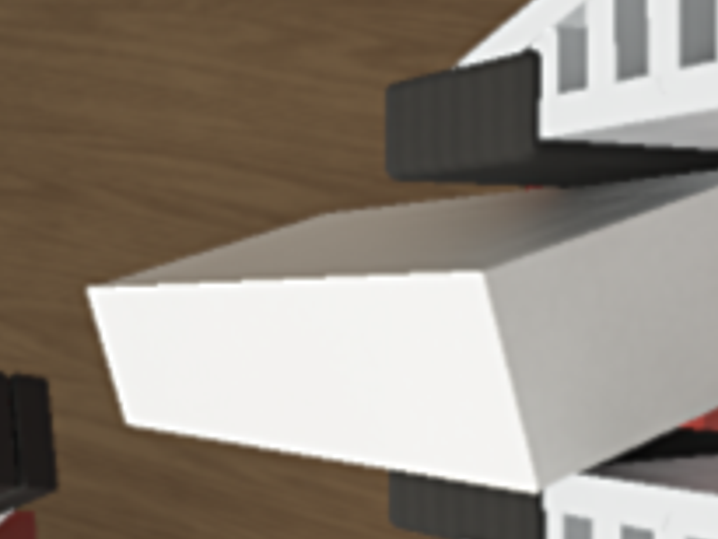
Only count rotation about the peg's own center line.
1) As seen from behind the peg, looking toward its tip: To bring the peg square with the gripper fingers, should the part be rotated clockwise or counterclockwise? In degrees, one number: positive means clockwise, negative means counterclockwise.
16.7

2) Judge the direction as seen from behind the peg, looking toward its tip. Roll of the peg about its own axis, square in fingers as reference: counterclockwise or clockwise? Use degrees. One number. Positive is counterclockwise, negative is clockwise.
16.7

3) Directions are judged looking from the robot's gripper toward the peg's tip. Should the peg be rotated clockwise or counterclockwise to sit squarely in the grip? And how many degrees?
16.7° clockwise

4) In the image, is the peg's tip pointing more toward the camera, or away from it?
Away
